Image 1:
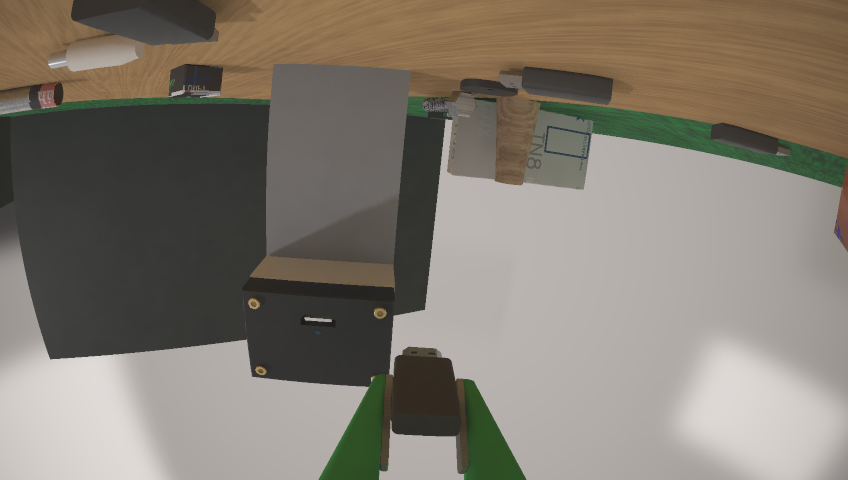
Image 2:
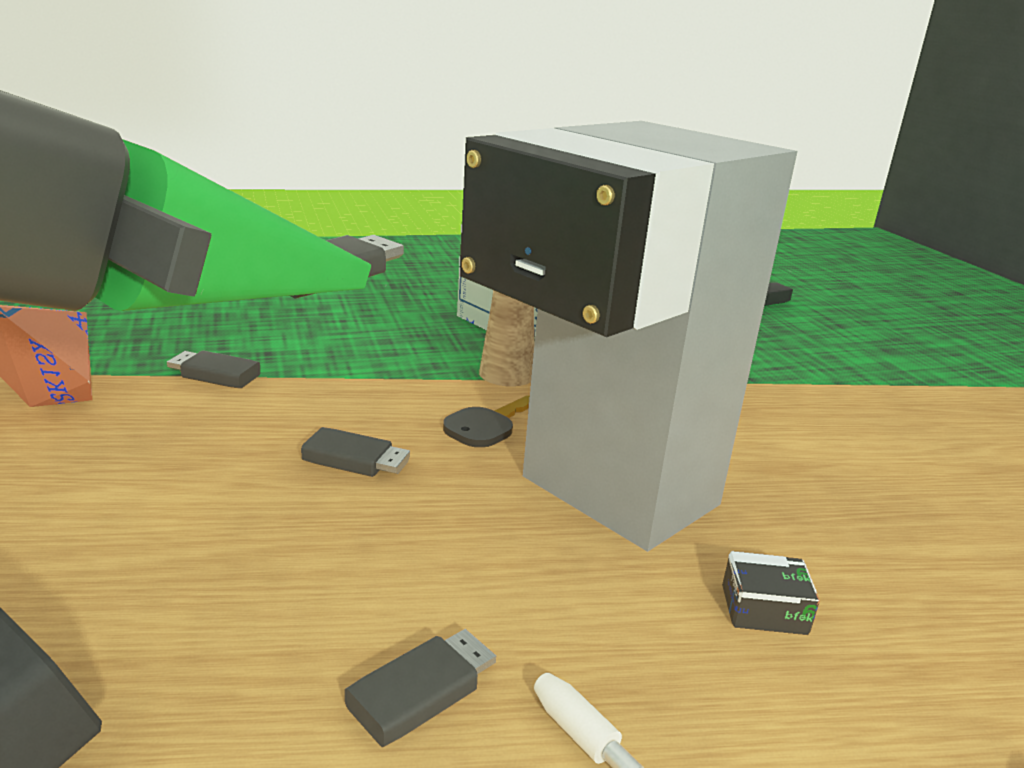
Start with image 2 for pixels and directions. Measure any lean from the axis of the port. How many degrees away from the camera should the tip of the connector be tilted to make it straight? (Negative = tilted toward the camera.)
-3°
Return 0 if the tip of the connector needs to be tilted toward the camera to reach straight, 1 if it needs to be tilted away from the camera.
0
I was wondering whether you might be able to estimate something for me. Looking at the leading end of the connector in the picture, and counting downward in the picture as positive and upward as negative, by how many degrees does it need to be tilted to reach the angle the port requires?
+4°
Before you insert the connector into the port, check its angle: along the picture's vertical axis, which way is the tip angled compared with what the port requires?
Up
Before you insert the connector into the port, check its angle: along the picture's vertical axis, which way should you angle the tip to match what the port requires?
Down
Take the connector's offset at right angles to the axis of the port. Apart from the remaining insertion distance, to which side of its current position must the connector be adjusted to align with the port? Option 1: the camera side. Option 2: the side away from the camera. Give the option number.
1
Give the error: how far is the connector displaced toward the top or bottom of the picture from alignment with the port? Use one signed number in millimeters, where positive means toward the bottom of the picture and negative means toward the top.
-14.8 mm
